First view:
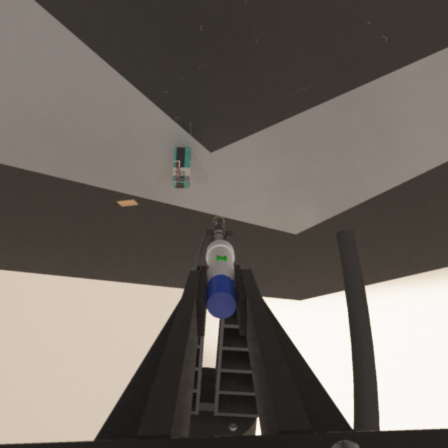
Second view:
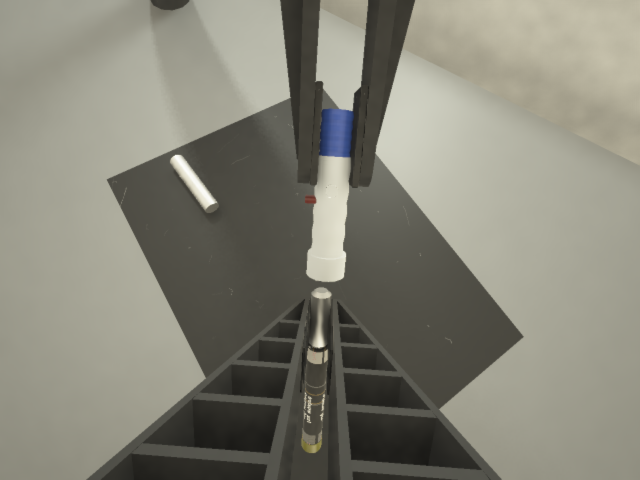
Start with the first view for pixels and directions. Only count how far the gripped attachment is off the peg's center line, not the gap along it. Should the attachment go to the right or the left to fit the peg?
It should go to the left.
